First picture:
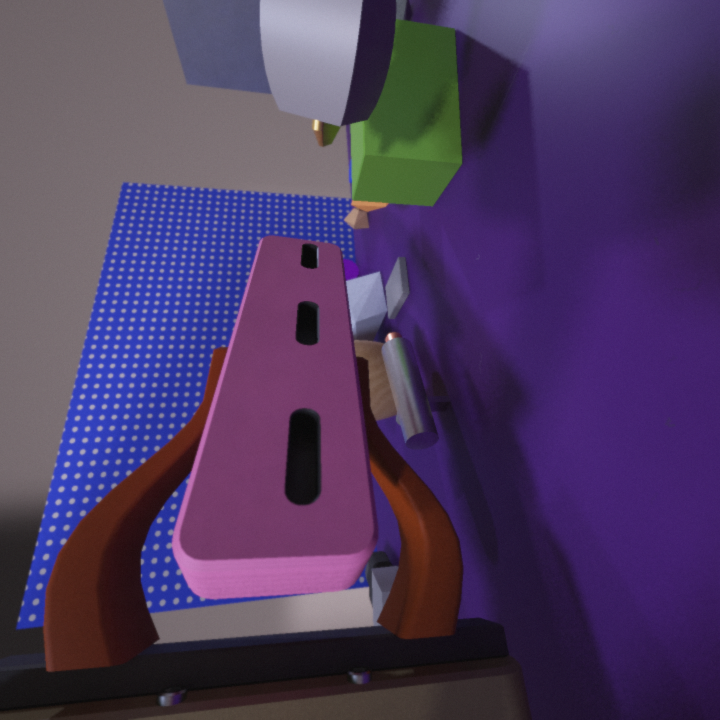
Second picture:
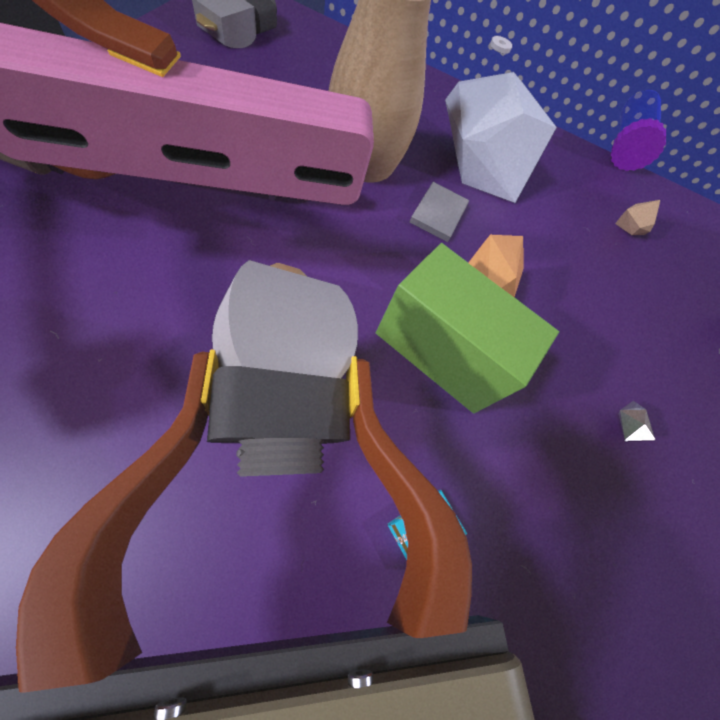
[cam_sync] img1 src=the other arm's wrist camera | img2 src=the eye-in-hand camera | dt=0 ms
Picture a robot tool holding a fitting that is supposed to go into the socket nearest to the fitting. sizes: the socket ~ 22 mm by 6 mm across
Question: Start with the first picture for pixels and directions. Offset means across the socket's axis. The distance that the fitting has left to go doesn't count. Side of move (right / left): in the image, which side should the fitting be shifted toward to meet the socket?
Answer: Left
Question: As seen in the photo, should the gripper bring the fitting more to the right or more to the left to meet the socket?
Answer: It should bring it more to the left.
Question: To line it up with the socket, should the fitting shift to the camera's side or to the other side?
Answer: the other side
